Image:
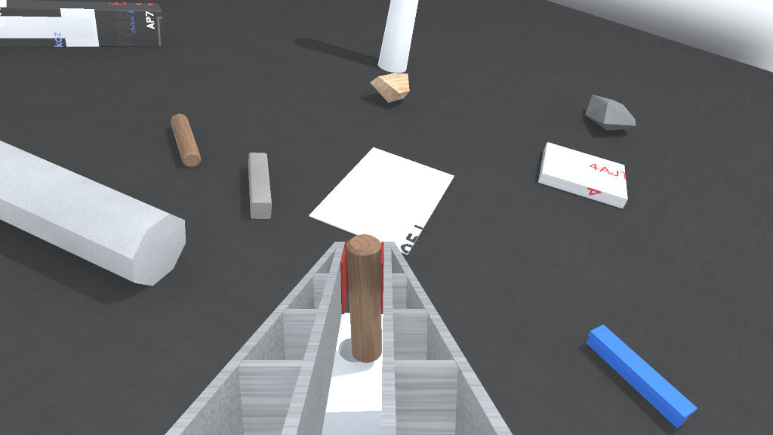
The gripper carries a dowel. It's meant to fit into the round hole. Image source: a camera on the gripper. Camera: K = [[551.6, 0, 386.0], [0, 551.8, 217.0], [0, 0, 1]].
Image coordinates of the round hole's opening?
x=353, y=349
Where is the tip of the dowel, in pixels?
x=366, y=353
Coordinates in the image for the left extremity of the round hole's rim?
x=338, y=346
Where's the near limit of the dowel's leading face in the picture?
x=365, y=362
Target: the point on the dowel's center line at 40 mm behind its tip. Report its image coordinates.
x=364, y=255
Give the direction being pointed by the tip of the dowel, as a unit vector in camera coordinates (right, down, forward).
[0.00, 0.83, 0.55]
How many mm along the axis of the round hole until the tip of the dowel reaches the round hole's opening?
2.1 mm
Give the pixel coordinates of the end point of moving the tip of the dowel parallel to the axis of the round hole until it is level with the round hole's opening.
x=365, y=357
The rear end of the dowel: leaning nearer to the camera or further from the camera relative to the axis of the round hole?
Further
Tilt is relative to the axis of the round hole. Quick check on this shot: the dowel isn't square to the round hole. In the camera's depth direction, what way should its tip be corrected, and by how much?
Away from the camera, 2°
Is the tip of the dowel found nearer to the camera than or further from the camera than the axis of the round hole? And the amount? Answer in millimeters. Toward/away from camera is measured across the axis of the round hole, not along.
Nearer, 2.0 mm
